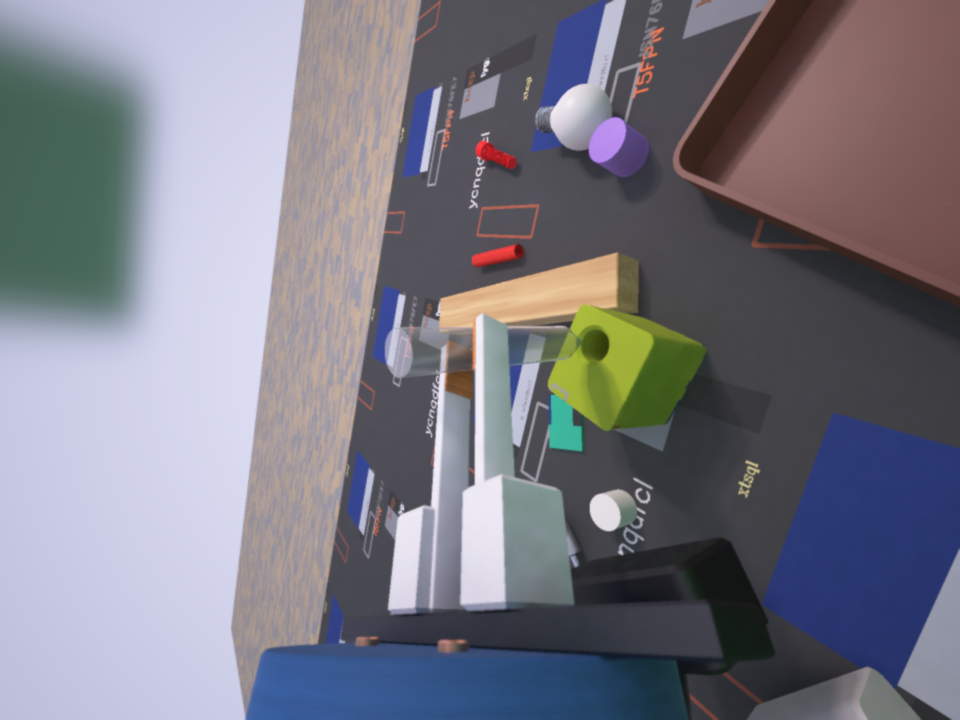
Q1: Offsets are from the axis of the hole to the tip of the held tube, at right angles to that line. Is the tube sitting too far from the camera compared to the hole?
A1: Yes
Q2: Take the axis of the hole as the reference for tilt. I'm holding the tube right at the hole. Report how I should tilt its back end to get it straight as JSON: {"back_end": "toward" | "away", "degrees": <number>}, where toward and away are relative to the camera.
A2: {"back_end": "away", "degrees": 6}
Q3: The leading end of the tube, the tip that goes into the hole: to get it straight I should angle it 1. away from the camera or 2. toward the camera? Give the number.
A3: 2
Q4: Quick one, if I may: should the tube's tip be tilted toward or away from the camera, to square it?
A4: Toward
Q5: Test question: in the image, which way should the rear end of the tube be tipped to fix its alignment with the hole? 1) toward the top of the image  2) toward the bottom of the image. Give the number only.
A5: 1
